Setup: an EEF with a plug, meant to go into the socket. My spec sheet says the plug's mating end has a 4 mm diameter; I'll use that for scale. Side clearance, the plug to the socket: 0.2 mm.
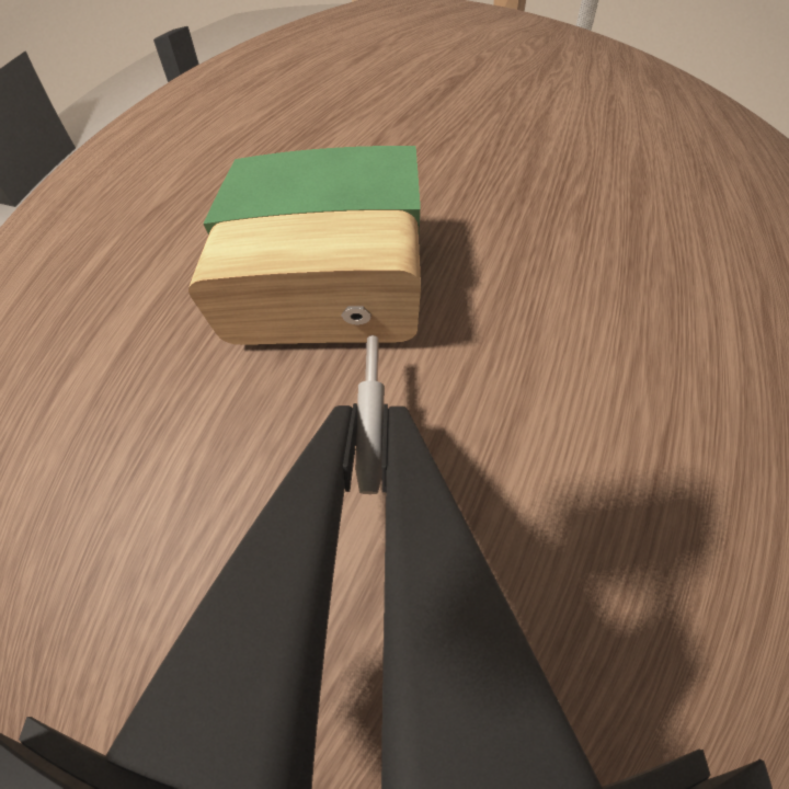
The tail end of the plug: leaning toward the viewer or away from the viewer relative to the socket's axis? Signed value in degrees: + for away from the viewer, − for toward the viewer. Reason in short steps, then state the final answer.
Tip at [372, 337]
50 mm back along its center line: [368, 487]
If it were straight, that would be at [368, 487]
The difference has a component of 0.0 px toward the viewer
At about 0.61 px/mm, that's 0.0 / 0.61 = 0.0 mm
Its tail end leans asin(0.0 / 50) = 0° that way
=> 0
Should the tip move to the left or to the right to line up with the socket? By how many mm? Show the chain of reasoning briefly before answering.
Tip at [372, 337], socket at [356, 316]
Gap along the axis ≈ 7.7 mm
Pushed straight in, it lands at [373, 318]
Its miss has a component of 17.3 px to the right
Scale that way ≈ 2.9 px/mm
Offset = 17.3 / 2.9 = 6.0 mm
=> Left, 6.0 mm
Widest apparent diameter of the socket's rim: 12 px
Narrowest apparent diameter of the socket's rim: 7 px
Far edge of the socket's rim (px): [356, 320]
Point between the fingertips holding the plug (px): [370, 415]
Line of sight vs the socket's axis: 55°
